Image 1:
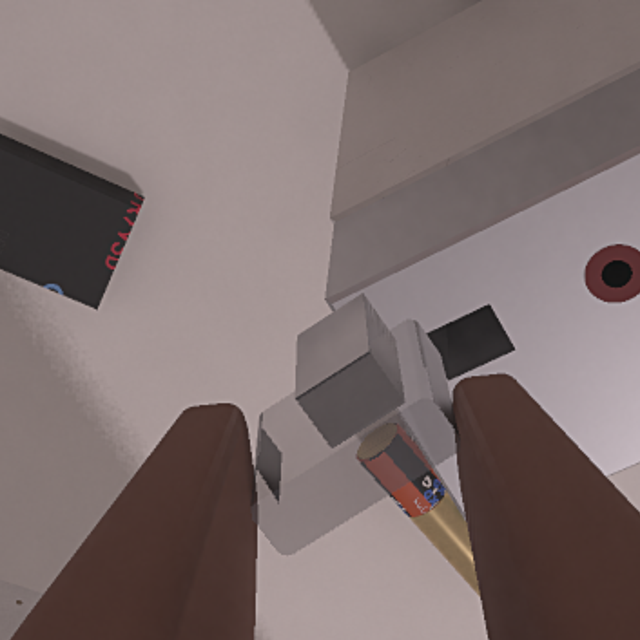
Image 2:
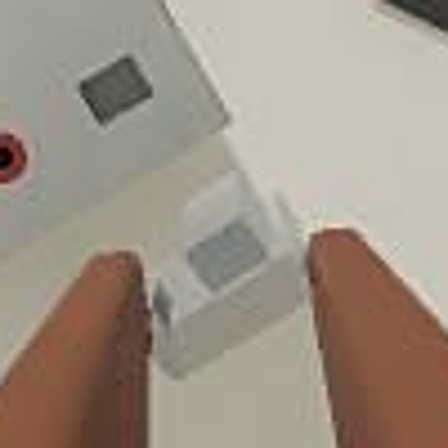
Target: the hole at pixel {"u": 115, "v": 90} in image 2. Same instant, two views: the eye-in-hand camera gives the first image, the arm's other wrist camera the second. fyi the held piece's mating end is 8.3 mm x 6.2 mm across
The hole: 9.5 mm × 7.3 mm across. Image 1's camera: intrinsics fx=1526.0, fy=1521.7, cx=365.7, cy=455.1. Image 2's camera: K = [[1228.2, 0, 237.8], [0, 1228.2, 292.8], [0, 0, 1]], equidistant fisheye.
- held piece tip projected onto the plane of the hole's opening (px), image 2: (209, 182)
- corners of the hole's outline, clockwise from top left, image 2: (75, 85), (130, 53), (155, 94), (100, 126)
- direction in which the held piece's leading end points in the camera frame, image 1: [-0.03, -0.38, 0.92]
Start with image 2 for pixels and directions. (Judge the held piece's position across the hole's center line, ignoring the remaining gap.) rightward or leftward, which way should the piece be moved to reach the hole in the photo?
leftward
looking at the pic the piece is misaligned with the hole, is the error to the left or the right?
to the right
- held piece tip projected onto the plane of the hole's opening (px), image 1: (355, 235)
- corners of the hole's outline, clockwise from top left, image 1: (421, 335), (489, 303), (516, 349), (448, 381)
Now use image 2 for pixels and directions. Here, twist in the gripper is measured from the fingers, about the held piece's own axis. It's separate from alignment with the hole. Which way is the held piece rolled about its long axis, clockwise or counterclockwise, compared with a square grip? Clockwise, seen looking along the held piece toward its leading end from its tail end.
counterclockwise
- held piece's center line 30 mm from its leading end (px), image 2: (228, 289)
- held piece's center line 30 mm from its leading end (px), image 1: (352, 441)
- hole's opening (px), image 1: (468, 342)
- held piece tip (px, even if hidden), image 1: (346, 336)
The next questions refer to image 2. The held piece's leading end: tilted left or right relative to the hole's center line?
right
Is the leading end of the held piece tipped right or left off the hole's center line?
right
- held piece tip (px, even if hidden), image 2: (223, 203)
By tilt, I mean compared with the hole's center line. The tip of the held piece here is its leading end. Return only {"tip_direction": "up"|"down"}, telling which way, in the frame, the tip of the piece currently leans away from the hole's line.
{"tip_direction": "up"}
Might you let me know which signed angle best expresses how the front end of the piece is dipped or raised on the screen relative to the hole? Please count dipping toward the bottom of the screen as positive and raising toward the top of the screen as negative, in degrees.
-11°
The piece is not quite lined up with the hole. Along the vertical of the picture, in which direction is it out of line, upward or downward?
Downward
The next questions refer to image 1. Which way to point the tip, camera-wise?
Toward the camera.
